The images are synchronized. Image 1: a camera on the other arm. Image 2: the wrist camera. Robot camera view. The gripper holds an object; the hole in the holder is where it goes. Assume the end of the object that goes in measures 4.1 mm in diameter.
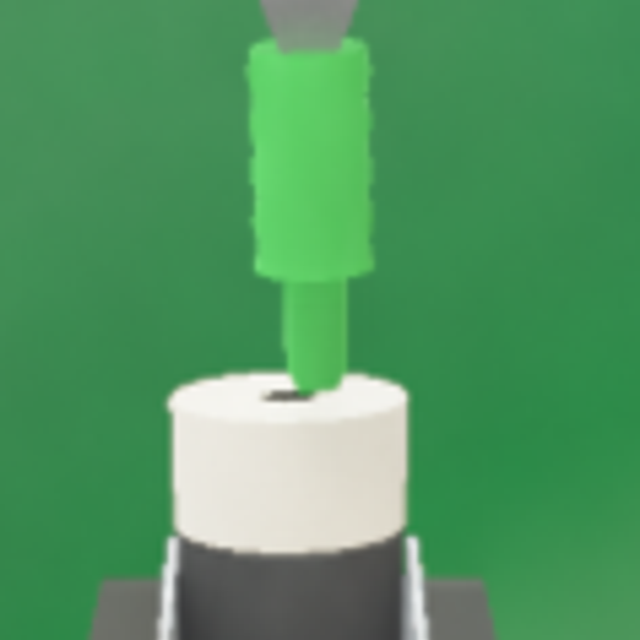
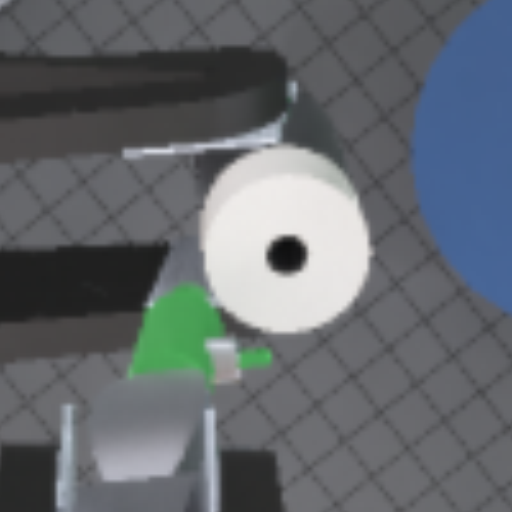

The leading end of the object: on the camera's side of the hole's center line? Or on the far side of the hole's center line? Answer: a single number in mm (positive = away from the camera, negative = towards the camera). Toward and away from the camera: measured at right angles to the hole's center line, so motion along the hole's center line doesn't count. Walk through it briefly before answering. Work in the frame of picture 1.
Picture 1: tip at (317, 387), hole at (288, 396)
Picture 2: tip at (189, 298), hole at (287, 255)
Let g be the gap along the axis, d the offset away from picture 1's camera, and s the offset to the right in picture 1
s ≈ 2.0 mm
In picture 1 it looks 0.6 mm out along the axis: 0.98 g + 0.21 d = 0.6
In picture 2 it looks -10.6 mm across the axis (right is positive): 1.0 d - 0.07 s = -10.6
Solving: g = 2.9 mm, d = -10.5 mm
Answer: -10.5
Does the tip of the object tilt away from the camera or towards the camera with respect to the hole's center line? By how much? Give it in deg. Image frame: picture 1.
away, 6 degrees
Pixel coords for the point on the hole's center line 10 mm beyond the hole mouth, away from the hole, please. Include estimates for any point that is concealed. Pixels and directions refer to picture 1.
(286, 257)
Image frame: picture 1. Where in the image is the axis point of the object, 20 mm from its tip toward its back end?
(309, 83)
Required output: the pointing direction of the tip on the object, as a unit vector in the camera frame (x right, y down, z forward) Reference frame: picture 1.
[0.03, 0.90, 0.43]
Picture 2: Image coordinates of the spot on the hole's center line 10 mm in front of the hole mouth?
(294, 291)
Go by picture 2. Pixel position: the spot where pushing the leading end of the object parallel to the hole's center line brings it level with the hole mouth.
(188, 288)
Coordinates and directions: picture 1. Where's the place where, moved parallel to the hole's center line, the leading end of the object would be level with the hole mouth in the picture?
(318, 427)
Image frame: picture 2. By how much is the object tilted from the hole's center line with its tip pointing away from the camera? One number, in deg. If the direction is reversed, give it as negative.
1
